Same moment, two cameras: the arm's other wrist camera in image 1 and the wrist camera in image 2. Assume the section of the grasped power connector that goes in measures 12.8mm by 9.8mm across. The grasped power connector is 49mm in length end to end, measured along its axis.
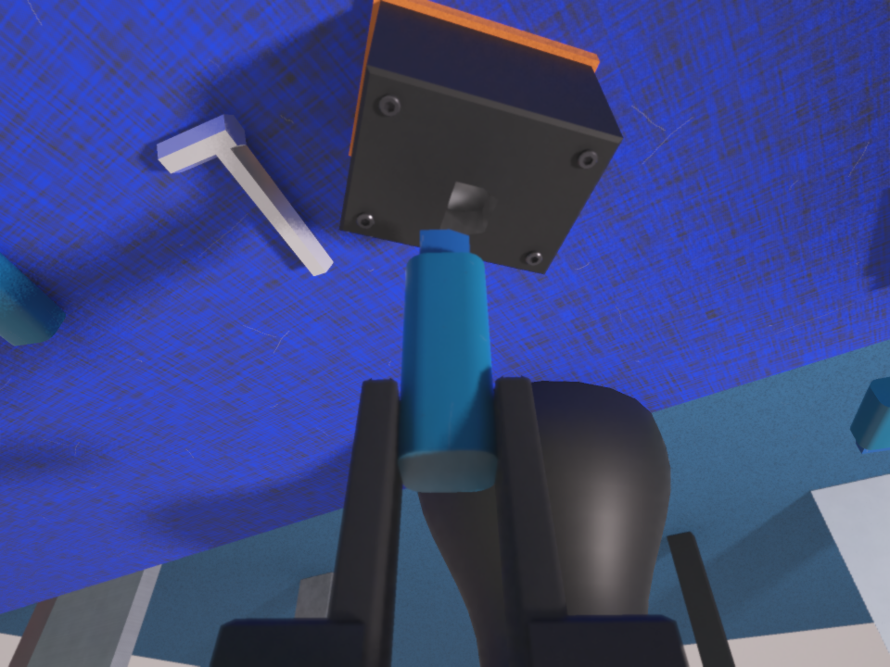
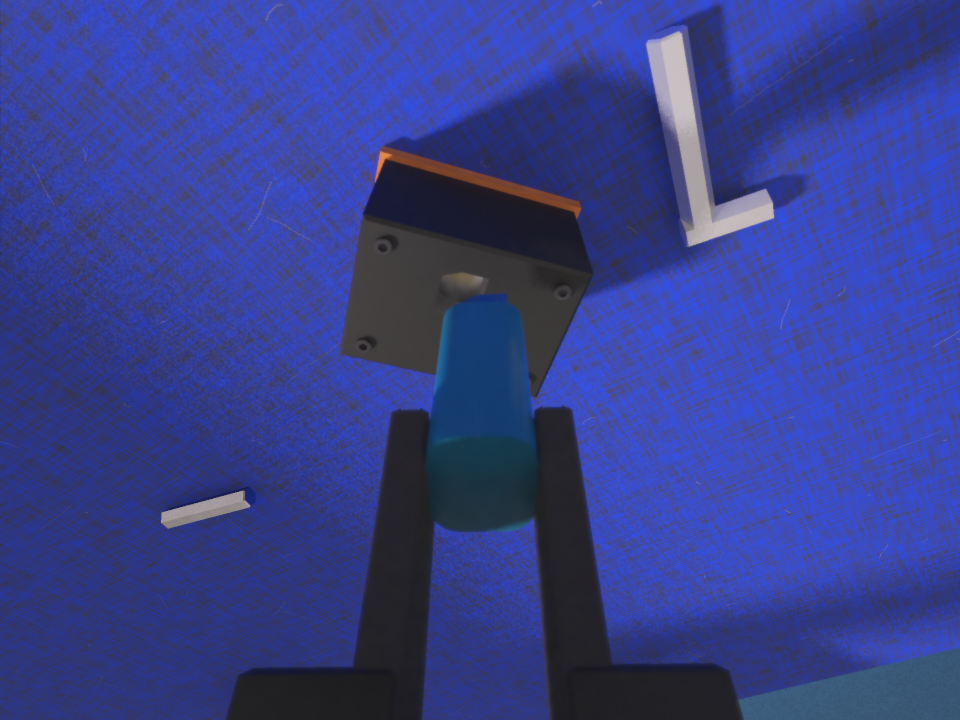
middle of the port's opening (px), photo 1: [469, 211]
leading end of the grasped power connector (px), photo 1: [445, 250]
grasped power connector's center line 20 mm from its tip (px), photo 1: [446, 327]
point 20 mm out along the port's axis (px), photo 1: [472, 272]
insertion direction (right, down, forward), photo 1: [0.00, -0.76, 0.66]
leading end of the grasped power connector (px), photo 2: [483, 321]
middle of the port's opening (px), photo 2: [459, 297]
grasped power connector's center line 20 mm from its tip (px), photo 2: [482, 373]
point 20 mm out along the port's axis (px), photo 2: [456, 350]
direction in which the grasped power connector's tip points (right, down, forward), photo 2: [0.01, -0.53, 0.85]
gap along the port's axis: 11.7 mm
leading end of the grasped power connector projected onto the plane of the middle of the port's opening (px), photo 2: [483, 292]
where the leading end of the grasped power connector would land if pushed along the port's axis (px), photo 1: [445, 217]
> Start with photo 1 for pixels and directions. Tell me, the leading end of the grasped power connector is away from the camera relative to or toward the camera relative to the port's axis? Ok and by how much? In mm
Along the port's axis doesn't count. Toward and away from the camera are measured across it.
away, 1.2 mm
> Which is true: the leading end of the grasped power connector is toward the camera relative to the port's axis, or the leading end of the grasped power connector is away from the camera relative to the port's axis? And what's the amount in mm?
away, 1.2 mm
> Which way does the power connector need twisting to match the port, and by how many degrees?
Clockwise, 17°
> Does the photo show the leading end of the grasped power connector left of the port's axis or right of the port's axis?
left
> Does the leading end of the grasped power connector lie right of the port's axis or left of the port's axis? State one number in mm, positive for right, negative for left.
-5.5
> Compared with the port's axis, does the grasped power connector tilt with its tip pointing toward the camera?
yes
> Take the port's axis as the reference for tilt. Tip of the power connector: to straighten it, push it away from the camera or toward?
Away
